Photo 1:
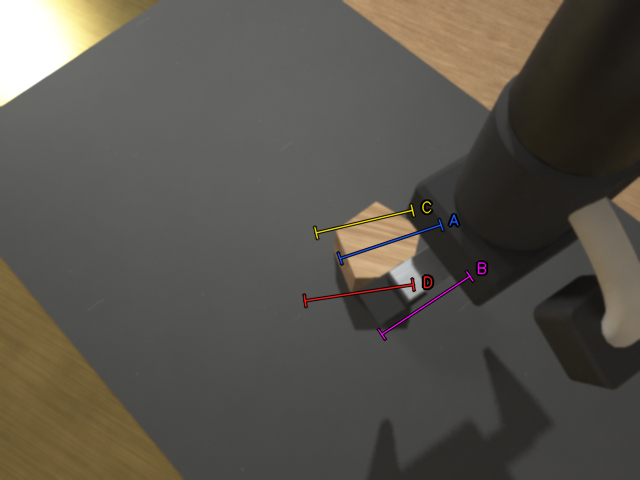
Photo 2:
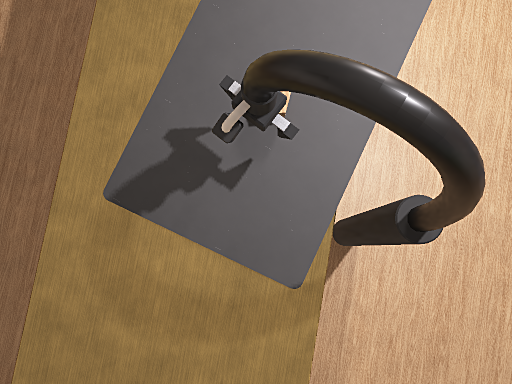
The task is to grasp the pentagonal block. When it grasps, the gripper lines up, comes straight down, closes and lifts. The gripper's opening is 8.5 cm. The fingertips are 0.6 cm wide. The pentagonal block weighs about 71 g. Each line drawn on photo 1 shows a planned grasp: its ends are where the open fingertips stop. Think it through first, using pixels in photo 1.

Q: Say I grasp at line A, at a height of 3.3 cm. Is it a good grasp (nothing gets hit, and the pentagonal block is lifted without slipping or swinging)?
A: Open fingertips: (340, 258) and (441, 224)
Way in: clear.
The fingers overlap it by 1.0 cm from their tips.
Width at the pads: 6.1 cm
Once gripped, the pads press on it head-on.
Weight: about 71 g
Center of mass: (376, 252), 0.6 cm horizontally from the middle of where it's gripped
The pads can hold that.
Answer: Yes.
